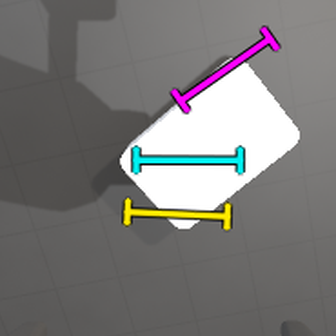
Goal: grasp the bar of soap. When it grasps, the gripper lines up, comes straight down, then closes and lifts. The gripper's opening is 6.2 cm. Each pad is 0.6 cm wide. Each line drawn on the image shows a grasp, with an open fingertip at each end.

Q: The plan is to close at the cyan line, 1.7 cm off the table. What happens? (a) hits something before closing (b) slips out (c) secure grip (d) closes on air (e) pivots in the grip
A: a
